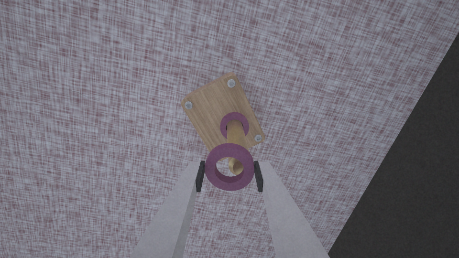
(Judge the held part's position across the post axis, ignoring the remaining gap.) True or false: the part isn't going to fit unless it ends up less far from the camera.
False
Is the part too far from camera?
No
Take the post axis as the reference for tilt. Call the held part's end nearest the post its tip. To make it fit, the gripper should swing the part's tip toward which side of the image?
Left
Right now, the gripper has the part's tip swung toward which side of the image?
Right
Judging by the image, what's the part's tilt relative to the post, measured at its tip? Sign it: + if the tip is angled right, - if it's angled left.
6°
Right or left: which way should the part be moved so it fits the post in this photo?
right
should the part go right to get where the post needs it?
yes
